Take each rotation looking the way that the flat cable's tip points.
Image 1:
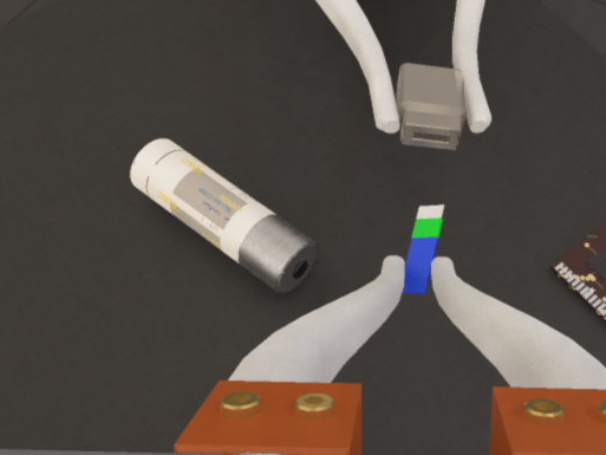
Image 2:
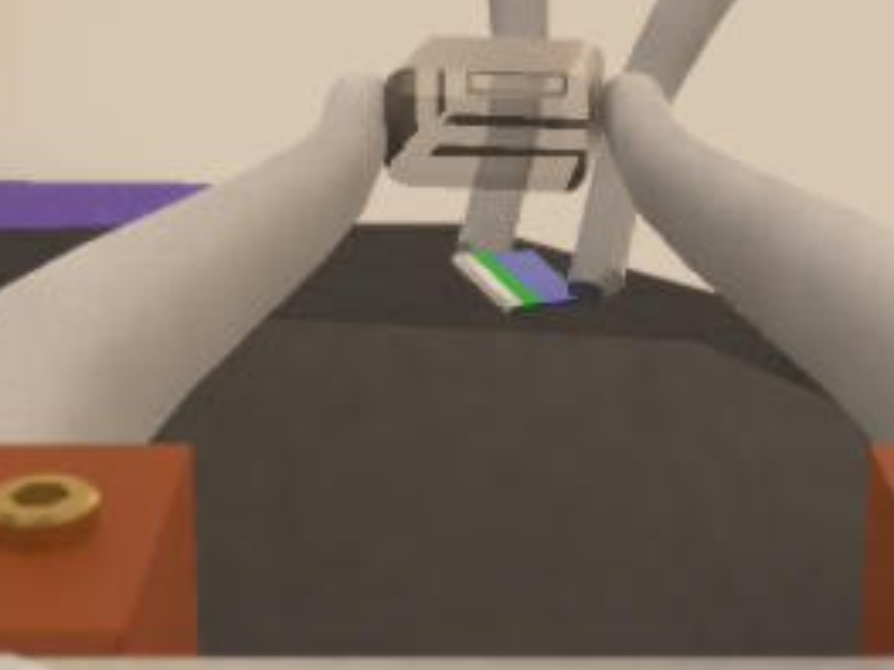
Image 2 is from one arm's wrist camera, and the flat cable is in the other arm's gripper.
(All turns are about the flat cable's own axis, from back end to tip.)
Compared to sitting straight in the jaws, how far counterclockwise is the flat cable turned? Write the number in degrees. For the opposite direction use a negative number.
30
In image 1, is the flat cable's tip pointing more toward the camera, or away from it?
away
